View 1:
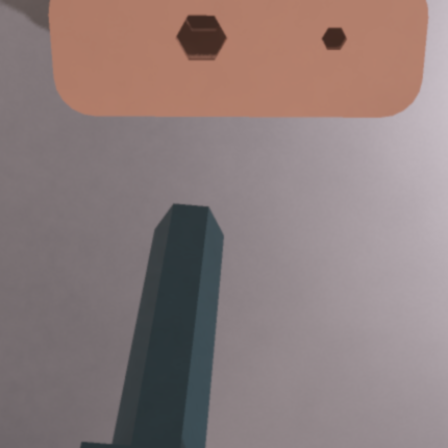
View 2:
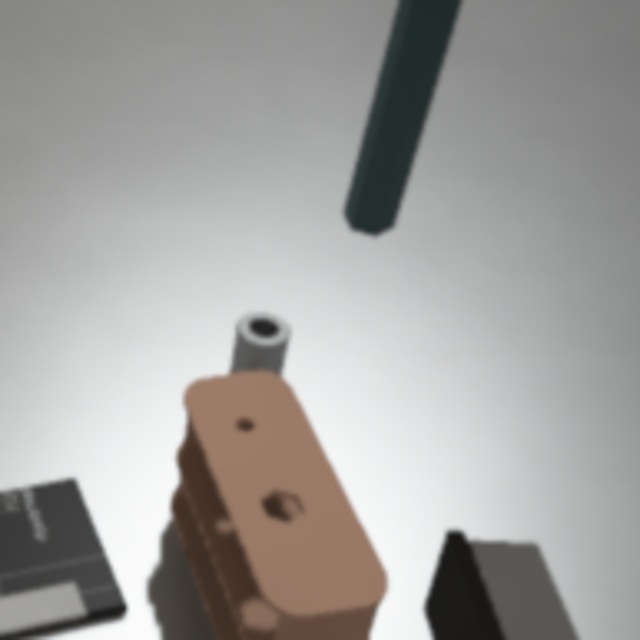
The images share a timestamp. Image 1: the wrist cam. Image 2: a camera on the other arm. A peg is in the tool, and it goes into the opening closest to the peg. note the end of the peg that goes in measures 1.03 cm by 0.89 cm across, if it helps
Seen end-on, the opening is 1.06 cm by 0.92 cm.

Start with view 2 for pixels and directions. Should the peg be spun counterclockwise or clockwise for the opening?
Counterclockwise

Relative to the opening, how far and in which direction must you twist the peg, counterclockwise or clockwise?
Twist it 4.4° counterclockwise.

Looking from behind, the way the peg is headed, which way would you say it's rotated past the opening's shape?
Clockwise.

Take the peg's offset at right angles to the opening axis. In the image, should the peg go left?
Yes

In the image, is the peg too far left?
No

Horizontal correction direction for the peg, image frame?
left

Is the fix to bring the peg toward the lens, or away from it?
Toward the lens, 3 mm.

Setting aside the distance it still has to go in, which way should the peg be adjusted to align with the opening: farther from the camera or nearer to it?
Nearer

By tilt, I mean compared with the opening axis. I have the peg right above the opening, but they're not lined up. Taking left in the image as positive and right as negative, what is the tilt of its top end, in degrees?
-2.3°
